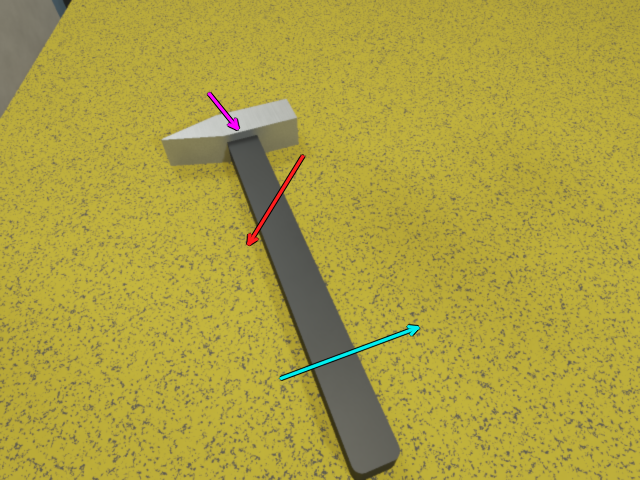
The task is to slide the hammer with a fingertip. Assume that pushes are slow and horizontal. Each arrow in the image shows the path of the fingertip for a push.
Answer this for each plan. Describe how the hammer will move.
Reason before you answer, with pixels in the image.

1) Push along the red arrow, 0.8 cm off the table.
Center of mass: (249, 148)
Path: (302, 156) to (248, 243)
Looking along the push, its line passes 3.9 cm left of the center of mass.
Pushing on the left turns it clockwise.
Answer: It slides, and turns clockwise by about 20° (seen from above).
